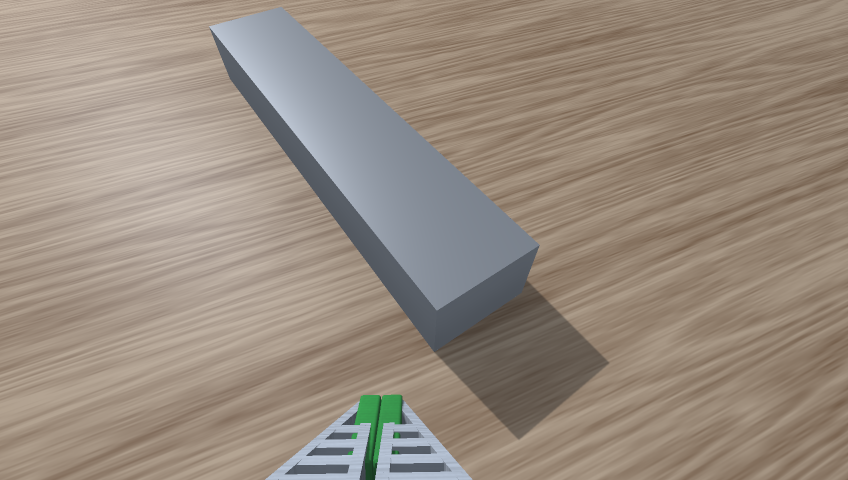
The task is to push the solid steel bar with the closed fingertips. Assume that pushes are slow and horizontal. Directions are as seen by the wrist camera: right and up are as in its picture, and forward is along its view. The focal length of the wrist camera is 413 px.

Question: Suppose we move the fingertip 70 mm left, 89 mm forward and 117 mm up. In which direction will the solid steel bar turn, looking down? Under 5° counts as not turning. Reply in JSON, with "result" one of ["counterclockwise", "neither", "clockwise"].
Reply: {"result": "neither"}
